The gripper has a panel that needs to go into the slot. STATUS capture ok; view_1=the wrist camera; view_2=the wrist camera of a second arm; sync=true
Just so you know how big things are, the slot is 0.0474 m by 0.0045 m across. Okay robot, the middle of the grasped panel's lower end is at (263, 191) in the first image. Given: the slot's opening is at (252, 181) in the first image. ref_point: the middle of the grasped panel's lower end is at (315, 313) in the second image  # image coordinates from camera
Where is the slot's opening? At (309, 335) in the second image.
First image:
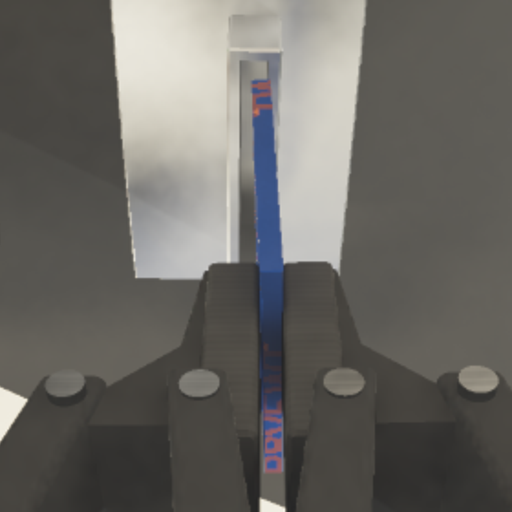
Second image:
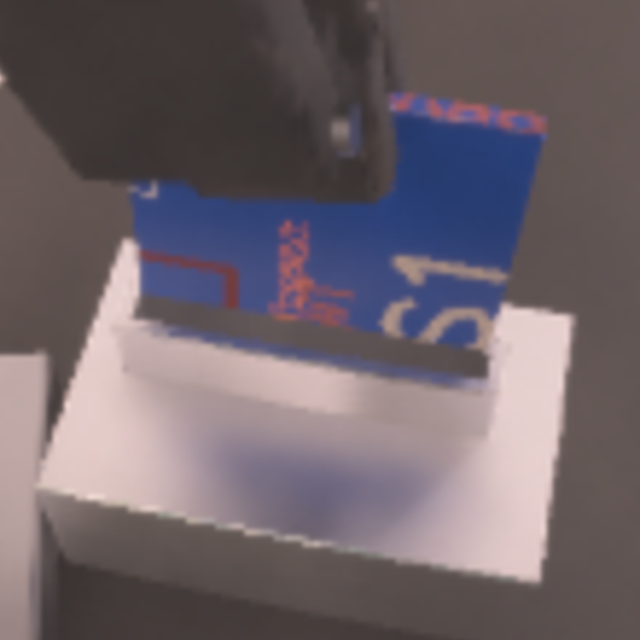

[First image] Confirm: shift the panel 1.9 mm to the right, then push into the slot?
Not yet. That move goes the wrong way. Swing the panel's back end 2.1° to the left and 2.5° toward the viewer, pivoting on its leading end. Twist it 2.1° clockwise, as seen from its back end. Move the panel 1.9 mm to the left. Then slide it straight in.
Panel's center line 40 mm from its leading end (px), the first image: (272, 381)
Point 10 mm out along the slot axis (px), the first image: (251, 218)
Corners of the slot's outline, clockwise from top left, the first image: (239, 60), (268, 61), (262, 281), (238, 280)
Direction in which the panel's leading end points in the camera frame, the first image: [-0.03, -0.73, 0.68]
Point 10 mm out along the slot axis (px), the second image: (308, 292)
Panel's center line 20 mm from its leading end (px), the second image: (322, 215)
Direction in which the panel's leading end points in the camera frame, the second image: [-0.03, 0.62, 0.78]
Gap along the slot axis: 2.4 mm
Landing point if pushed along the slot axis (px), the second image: (315, 324)
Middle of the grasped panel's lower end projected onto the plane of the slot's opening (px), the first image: (263, 183)
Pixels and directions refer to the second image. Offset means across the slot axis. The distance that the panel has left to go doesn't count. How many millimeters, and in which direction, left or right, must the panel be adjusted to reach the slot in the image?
0.8 mm, left
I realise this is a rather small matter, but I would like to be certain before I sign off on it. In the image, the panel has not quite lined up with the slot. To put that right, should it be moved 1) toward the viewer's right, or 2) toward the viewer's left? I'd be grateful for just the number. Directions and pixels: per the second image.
2
